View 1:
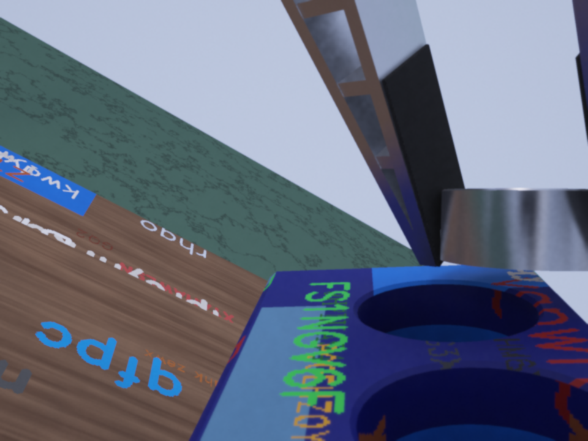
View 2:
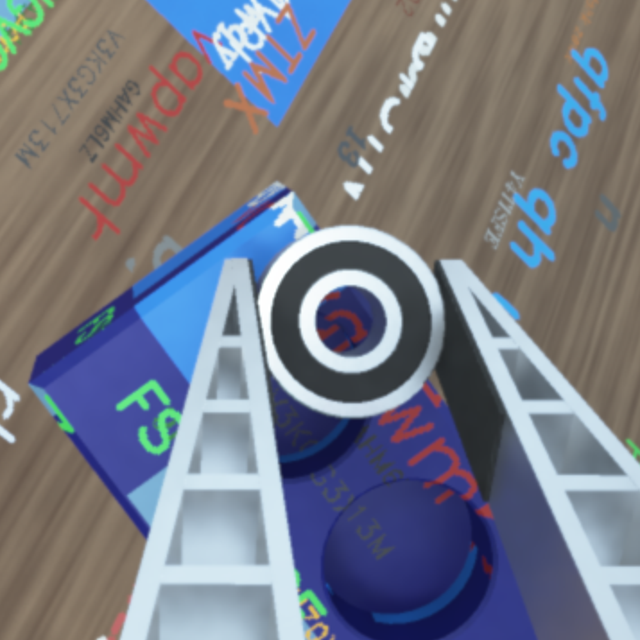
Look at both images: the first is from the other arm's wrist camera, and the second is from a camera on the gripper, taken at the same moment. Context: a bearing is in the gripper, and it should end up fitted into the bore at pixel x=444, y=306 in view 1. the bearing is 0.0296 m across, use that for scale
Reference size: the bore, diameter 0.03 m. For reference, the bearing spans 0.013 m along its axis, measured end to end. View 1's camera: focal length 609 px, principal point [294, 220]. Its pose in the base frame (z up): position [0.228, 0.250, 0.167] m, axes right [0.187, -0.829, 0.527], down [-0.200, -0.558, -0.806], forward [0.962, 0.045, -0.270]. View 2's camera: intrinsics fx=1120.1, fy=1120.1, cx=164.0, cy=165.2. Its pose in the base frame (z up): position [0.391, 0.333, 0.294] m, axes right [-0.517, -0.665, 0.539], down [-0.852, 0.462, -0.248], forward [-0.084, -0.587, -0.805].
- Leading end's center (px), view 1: [525, 261]
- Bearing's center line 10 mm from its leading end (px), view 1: [527, 205]
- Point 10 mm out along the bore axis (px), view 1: [443, 249]
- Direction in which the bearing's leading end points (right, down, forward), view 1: [-0.01, 1.00, 0.03]
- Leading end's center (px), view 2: [338, 318]
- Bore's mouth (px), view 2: [284, 395]
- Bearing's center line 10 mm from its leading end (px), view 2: [348, 320]
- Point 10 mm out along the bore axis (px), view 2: [293, 412]
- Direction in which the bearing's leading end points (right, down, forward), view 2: [0.01, 0.10, 1.00]
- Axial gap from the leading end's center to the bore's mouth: 5.4 mm
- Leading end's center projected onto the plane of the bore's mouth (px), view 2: [332, 311]
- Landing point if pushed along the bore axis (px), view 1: [525, 290]

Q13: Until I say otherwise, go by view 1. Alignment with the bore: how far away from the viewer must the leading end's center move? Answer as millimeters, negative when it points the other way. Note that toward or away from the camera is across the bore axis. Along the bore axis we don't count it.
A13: -9.7

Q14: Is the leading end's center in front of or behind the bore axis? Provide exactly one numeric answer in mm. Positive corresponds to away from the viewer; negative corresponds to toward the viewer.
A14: 9.7

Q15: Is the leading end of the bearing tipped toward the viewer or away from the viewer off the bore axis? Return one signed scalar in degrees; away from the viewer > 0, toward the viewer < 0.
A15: -10.2

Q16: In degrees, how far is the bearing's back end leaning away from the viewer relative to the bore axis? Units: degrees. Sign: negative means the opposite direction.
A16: 10.2

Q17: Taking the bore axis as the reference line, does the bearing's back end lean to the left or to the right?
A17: Right

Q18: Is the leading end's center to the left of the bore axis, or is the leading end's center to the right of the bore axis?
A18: Right

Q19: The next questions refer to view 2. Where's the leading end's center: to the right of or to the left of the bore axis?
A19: Right

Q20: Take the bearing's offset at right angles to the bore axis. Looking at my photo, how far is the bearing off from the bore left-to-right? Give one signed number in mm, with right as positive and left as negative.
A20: +8.1 mm

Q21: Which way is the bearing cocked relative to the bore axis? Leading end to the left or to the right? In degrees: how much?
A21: Right, 2.9°

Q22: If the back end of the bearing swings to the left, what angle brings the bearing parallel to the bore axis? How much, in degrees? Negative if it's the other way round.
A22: -2.9
